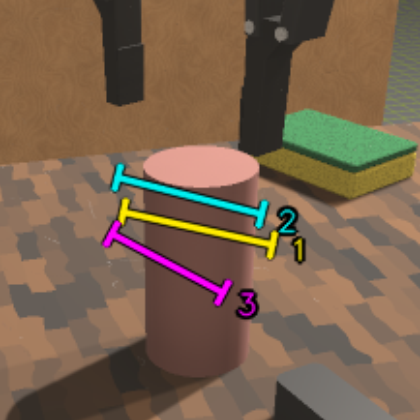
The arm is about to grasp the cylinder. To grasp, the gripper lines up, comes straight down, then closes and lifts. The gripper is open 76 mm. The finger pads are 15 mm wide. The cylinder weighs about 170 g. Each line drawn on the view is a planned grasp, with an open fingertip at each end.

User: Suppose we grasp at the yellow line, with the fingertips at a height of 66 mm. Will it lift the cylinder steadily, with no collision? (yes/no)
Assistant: yes
